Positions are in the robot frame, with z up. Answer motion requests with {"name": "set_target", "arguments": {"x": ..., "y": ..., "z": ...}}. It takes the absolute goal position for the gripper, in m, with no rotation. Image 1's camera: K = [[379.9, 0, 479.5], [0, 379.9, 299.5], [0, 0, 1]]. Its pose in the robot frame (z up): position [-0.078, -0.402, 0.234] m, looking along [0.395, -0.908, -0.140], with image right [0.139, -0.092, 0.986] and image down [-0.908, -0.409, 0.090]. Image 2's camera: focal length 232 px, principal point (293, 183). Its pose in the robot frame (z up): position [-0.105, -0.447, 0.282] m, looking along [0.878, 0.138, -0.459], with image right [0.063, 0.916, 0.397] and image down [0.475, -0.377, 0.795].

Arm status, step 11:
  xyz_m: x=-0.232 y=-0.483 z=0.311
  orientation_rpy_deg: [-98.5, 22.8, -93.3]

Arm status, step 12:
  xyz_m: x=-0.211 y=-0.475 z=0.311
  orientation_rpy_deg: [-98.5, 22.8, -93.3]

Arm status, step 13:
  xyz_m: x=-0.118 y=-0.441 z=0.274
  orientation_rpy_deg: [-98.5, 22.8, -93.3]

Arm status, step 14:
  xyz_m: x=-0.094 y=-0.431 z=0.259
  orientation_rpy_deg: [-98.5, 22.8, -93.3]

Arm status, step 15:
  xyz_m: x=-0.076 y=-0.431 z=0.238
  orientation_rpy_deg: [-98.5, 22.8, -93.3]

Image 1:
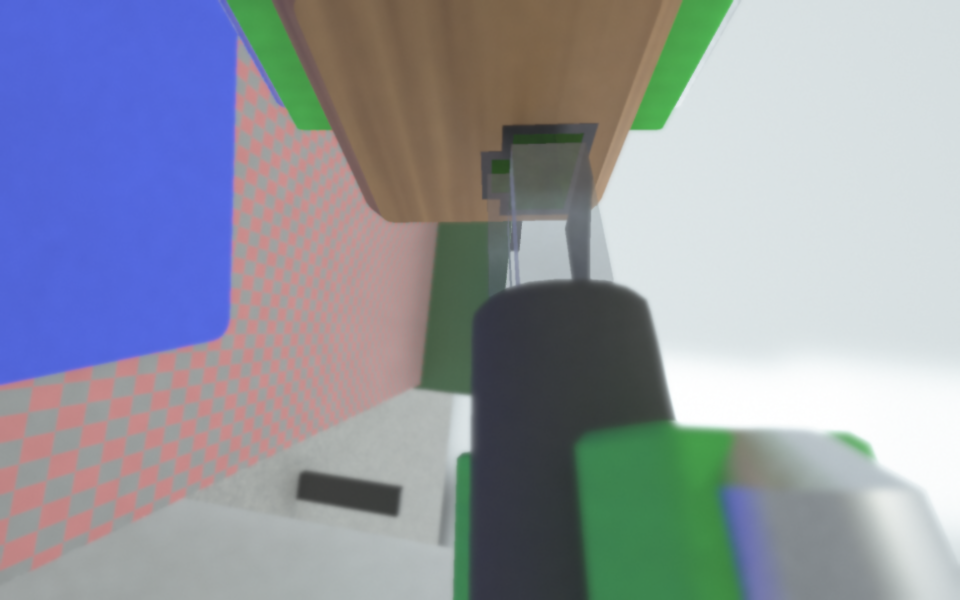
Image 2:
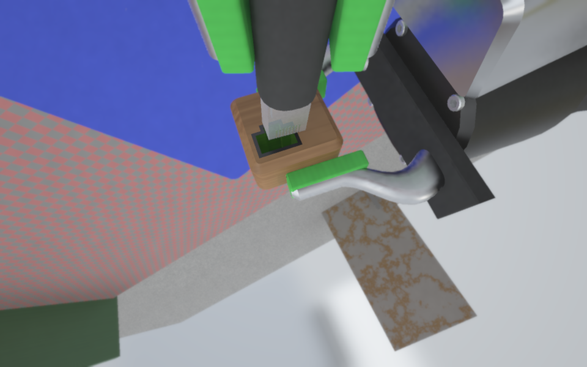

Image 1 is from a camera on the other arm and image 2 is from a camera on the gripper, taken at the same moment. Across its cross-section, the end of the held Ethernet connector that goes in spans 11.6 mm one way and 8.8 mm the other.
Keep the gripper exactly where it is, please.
{"name": "set_target", "arguments": {"x": -0.076, "y": -0.431, "z": 0.238}}
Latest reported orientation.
[-98.5, 22.8, -93.3]
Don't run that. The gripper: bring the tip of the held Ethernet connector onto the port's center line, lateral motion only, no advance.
{"name": "set_target", "arguments": {"x": -0.076, "y": -0.434, "z": 0.238}}
